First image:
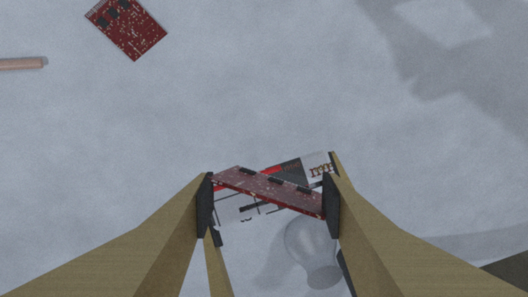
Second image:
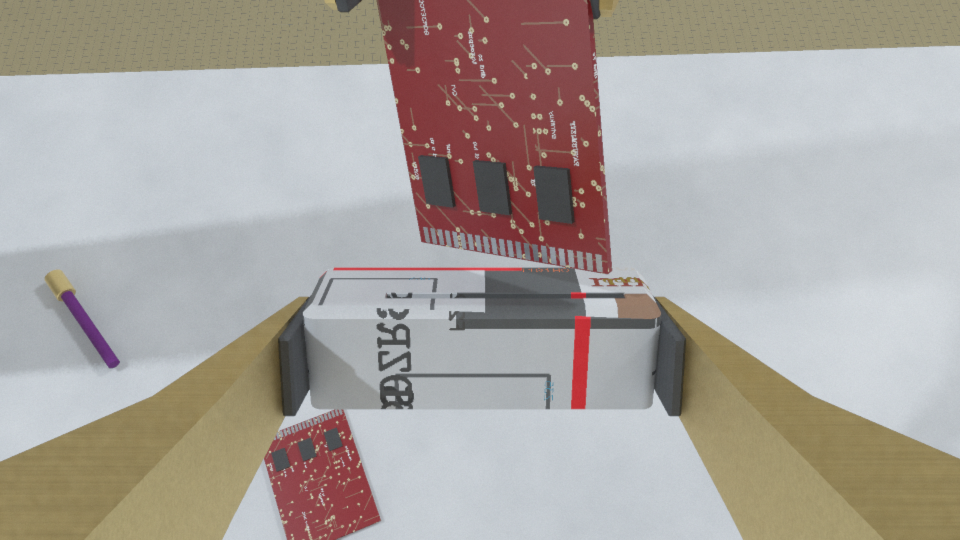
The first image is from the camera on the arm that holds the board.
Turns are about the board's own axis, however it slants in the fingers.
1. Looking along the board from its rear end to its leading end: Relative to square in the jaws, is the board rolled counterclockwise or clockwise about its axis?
clockwise
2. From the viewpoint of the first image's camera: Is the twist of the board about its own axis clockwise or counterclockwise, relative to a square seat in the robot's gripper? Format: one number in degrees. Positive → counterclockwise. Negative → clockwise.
-18
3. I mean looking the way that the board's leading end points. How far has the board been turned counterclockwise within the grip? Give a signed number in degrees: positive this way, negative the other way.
-18
